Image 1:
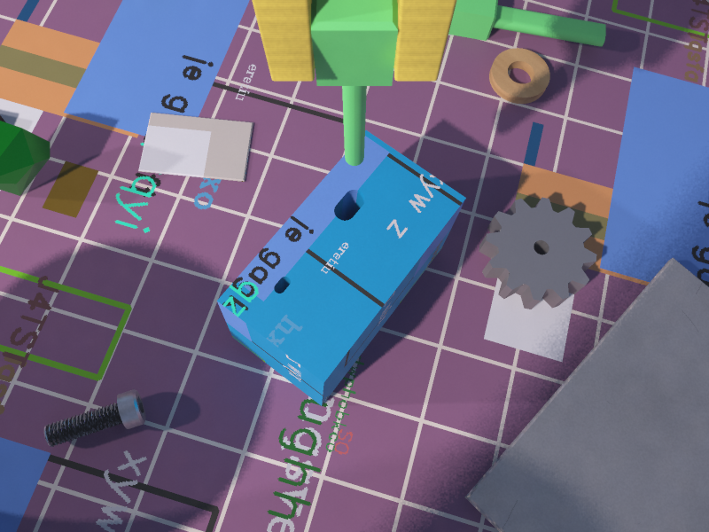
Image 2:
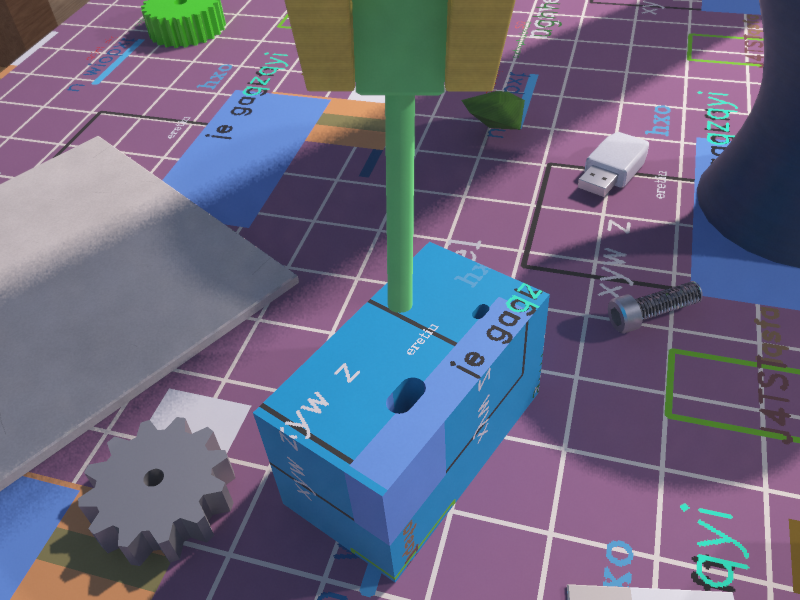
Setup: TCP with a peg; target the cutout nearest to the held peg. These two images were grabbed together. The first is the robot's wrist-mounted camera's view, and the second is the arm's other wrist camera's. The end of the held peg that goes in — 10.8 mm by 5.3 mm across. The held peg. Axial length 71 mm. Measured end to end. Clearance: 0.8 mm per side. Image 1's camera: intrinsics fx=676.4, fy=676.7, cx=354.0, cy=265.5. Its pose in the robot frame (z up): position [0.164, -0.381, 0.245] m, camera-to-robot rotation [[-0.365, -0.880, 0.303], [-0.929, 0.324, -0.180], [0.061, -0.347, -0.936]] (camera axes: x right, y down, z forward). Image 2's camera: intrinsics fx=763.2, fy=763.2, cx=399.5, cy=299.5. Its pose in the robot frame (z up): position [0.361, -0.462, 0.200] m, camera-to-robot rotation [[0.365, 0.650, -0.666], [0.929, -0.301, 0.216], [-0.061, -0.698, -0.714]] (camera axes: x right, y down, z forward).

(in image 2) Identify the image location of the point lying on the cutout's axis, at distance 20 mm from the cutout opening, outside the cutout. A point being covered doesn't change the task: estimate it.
(401, 343)
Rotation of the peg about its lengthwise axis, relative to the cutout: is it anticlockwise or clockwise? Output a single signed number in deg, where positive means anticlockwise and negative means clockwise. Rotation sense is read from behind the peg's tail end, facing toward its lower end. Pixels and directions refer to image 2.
37
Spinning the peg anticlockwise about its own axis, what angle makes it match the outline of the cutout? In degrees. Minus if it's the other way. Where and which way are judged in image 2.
-37
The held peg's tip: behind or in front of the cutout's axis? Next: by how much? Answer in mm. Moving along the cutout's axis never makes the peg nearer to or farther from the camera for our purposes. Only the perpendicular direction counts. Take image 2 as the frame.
1 mm in front
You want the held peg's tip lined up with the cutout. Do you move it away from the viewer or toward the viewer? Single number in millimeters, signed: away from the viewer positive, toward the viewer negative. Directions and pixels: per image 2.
1
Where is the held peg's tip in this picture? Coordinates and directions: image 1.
(354, 147)
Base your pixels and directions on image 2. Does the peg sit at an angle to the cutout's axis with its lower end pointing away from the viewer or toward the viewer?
toward
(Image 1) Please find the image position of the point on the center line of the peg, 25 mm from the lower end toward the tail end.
(354, 106)
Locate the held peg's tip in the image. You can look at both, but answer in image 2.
(399, 297)
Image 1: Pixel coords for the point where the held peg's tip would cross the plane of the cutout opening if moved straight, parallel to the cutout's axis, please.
(347, 203)
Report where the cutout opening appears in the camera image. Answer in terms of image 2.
(406, 395)
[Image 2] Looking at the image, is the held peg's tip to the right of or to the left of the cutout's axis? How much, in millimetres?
1 mm right
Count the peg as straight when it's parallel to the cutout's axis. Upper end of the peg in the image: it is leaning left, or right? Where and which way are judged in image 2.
right
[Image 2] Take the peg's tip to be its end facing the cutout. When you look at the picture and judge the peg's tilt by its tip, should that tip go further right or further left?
The tip should go further right.
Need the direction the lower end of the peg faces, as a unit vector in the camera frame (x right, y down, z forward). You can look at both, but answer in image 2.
[0.00, 0.79, 0.62]
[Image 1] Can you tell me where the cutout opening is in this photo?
(349, 204)
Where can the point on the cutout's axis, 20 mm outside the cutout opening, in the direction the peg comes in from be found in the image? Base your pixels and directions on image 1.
(353, 176)
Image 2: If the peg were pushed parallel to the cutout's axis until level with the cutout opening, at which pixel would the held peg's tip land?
(408, 396)
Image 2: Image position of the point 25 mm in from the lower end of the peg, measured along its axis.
(399, 197)
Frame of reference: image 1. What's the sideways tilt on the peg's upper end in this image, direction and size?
Left, 3°
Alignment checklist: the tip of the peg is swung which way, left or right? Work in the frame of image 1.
right
